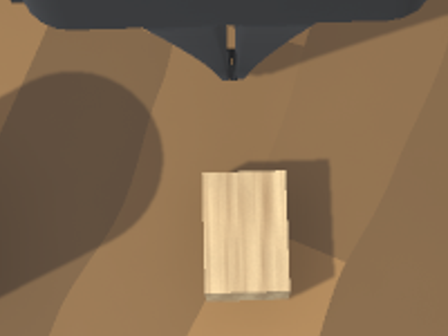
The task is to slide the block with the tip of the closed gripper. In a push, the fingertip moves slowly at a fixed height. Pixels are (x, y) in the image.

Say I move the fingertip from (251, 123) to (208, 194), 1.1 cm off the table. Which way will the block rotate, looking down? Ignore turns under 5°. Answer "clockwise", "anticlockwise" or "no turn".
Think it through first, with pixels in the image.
In the image, it goes mostly down.
The center of mass is at (245, 236).
The push's line passes left of the center of mass.
Pushing down, left of the center of mass, turns it counterclockwise.
Answer: anticlockwise
